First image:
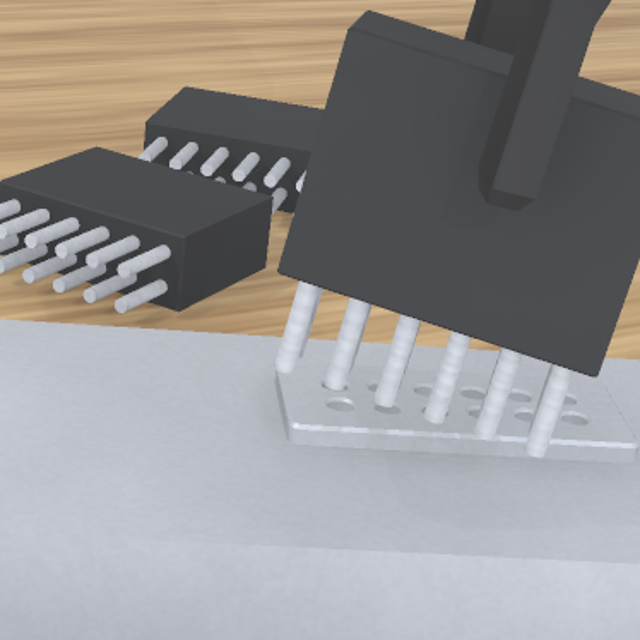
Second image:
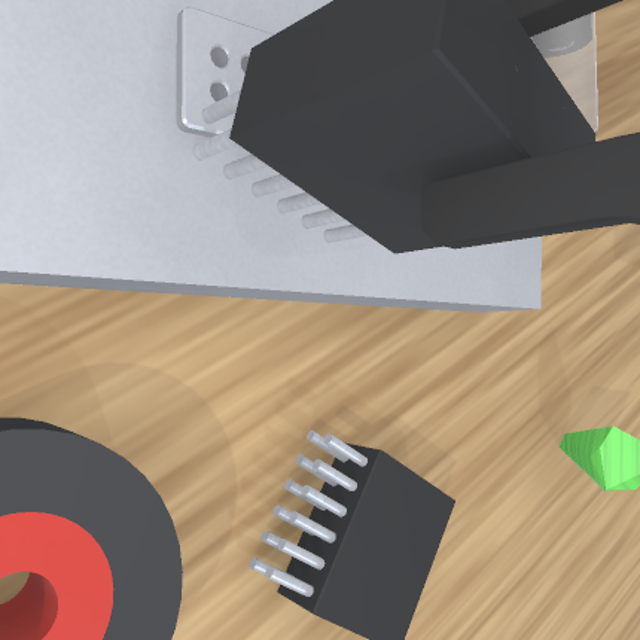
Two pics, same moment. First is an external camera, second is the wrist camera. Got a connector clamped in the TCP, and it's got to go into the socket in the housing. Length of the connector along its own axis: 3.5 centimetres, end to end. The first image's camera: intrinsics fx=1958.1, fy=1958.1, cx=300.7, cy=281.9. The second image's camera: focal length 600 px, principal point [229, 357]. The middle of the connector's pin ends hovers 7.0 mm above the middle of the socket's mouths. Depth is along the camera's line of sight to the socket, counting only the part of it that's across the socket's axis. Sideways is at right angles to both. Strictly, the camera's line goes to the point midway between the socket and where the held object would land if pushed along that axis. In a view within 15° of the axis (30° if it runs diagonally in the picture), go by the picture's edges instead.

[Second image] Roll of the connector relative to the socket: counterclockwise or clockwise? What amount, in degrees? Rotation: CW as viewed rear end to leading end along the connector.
clockwise, 17°
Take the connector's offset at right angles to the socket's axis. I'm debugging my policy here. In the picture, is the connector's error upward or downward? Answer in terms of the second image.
Downward
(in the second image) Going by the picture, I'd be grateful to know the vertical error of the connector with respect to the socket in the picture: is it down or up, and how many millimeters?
Down, 9.7 mm
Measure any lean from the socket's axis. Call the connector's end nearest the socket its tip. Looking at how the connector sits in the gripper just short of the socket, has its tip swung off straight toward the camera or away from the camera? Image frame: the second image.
Its tip has swung 9° toward the camera.
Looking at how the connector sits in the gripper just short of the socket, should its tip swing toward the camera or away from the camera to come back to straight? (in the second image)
Its tip should swing 9° away from the camera.
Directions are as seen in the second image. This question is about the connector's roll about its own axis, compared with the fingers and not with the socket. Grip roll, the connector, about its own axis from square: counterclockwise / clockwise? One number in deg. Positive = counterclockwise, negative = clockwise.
-17
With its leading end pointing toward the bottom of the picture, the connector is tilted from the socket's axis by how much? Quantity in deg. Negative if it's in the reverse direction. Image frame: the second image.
-4
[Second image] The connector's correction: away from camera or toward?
Away from the camera.
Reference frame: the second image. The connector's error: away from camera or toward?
Toward the camera.
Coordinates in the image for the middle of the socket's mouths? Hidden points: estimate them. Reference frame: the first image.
[454, 401]
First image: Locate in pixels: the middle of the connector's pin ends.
[411, 401]
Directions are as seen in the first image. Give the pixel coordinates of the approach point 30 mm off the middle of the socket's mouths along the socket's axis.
[495, 134]
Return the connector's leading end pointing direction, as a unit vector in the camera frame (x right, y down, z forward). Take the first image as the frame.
[-0.27, 0.91, 0.31]
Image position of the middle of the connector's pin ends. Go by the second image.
[273, 181]
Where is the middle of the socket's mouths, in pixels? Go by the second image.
[291, 94]
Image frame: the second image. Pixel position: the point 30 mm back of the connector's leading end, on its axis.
[484, 114]
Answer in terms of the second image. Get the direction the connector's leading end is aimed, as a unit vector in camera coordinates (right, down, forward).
[-0.65, 0.00, 0.76]
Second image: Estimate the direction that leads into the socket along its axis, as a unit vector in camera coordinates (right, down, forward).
[-0.51, -0.01, 0.86]
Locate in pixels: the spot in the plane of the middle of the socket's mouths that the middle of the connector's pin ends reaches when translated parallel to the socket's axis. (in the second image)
[246, 192]
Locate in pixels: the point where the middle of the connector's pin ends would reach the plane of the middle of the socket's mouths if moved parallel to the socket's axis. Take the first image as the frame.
[402, 465]
